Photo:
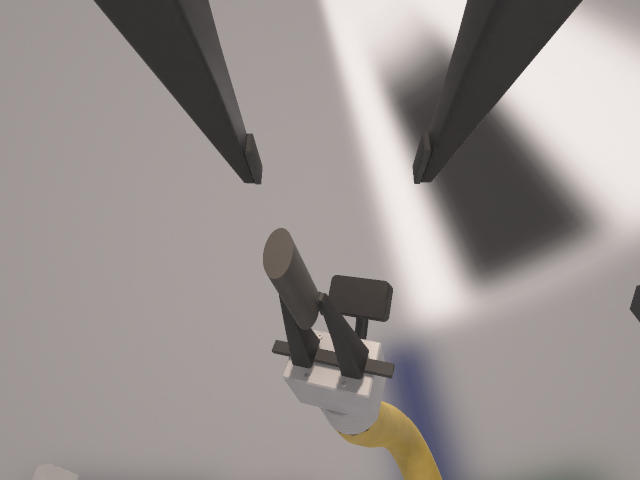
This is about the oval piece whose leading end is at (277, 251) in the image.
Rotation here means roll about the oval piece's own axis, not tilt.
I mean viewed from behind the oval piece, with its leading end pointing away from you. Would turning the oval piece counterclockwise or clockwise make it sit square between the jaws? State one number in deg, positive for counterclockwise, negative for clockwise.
+19.2

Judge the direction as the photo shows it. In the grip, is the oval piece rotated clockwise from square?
no
